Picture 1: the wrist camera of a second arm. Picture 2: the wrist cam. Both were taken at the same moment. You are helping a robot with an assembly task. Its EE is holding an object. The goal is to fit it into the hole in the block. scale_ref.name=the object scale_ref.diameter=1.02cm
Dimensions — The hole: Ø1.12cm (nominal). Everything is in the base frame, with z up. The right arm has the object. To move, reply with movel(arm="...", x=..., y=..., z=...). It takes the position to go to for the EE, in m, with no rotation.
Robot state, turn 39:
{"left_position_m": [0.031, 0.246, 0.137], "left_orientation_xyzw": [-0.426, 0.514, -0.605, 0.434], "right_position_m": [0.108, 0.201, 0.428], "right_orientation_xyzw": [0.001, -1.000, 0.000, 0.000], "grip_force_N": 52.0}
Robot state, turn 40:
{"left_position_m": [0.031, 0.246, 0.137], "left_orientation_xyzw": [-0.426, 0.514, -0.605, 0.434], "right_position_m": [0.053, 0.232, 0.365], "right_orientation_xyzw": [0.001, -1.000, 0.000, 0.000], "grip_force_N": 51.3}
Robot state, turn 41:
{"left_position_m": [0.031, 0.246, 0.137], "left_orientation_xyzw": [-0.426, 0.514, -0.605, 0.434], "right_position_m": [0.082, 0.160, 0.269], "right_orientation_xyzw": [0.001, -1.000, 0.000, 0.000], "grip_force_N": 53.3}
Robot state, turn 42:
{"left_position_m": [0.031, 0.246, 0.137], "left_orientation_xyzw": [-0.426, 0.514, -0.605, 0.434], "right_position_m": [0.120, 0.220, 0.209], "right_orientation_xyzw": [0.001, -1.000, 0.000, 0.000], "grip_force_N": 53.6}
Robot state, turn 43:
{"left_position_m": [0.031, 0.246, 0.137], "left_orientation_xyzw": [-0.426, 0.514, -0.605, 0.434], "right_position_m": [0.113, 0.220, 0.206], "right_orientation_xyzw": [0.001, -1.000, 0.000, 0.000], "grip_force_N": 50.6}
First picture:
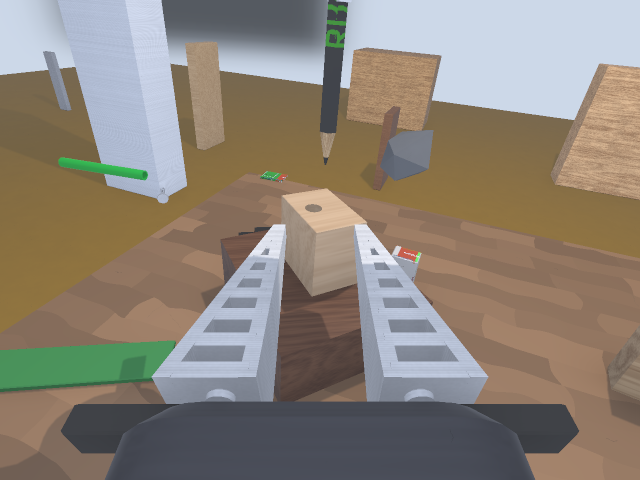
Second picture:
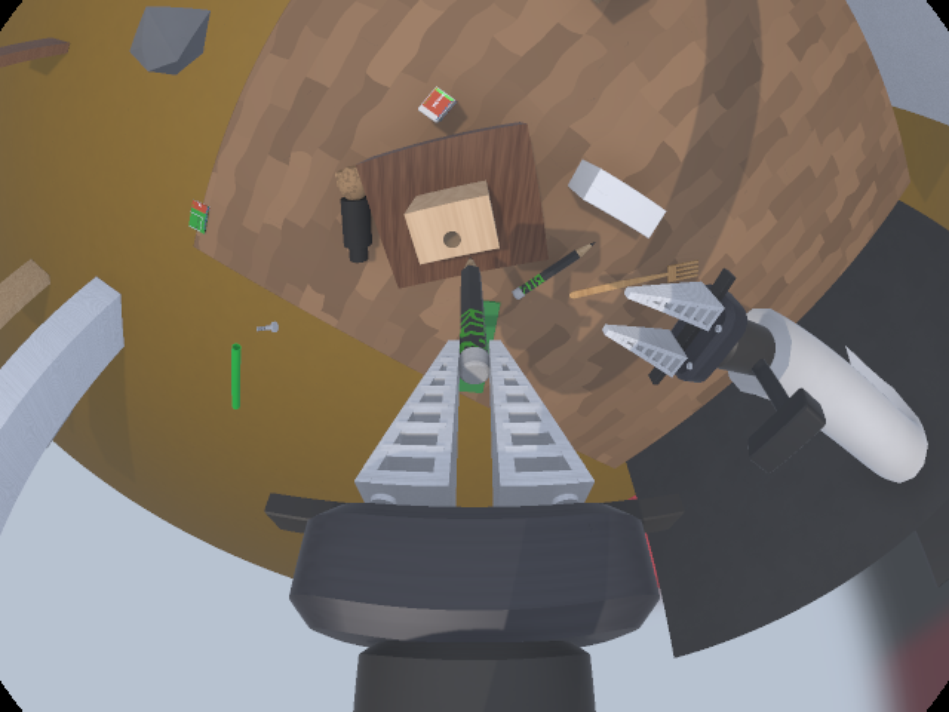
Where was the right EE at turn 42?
[0.120, 0.220, 0.209]

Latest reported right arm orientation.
[0.001, -1.000, 0.000, 0.000]

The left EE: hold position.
movel(arm="left", x=0.031, y=0.246, z=0.137)
